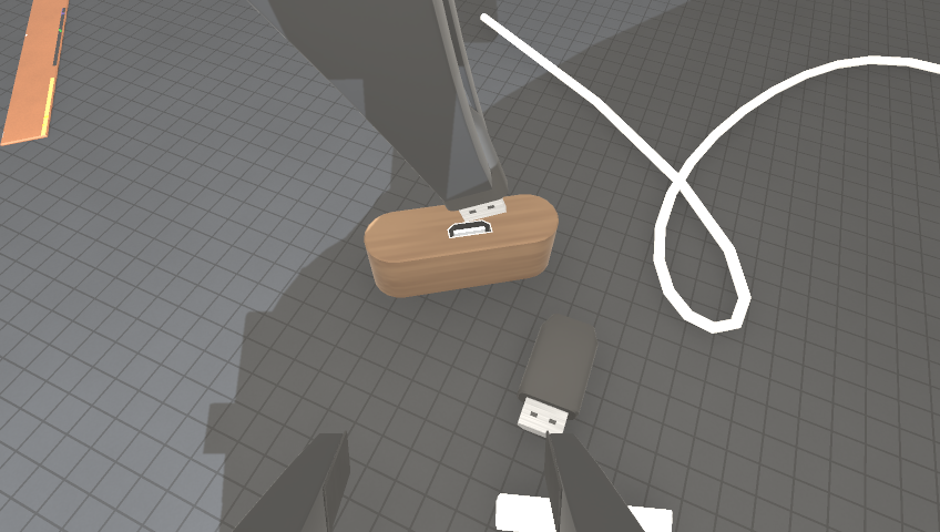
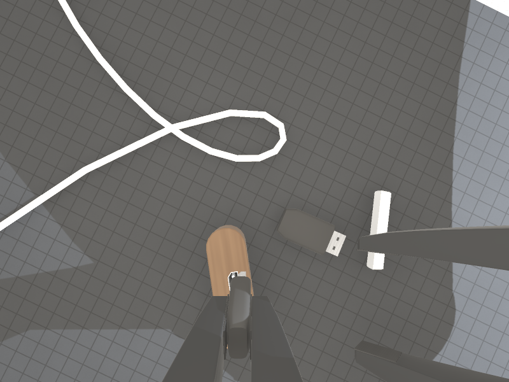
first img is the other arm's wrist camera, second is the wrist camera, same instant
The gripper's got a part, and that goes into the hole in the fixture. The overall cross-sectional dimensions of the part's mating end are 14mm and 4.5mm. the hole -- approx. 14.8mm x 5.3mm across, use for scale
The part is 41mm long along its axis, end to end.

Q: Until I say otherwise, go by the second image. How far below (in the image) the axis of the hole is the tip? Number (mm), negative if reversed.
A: -4.9

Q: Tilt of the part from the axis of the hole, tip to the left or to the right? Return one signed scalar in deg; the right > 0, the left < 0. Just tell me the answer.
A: 2

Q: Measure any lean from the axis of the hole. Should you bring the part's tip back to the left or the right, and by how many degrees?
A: The left, 2°

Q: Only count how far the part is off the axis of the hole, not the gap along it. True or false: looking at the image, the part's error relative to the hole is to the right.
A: True

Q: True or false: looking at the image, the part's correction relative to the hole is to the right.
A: False

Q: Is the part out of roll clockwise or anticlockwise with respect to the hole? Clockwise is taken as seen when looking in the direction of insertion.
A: Clockwise

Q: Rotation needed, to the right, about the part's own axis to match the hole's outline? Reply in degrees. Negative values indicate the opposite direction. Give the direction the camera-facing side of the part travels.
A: -8

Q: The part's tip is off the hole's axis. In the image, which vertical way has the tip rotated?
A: Up

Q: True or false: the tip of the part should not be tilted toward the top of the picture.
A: True
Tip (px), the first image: (485, 212)
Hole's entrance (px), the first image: (469, 228)
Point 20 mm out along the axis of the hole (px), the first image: (470, 190)
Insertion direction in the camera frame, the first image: [-0.01, 0.55, 0.83]
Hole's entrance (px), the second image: (234, 285)
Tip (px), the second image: (241, 283)
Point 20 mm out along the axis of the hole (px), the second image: (233, 296)
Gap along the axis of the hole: 14.0 mm
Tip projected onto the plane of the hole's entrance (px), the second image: (242, 276)
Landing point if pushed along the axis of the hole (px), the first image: (483, 238)

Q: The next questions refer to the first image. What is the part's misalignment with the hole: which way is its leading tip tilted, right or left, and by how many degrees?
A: Right, 20 degrees

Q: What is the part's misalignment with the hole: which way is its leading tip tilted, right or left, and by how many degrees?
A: Right, 20 degrees
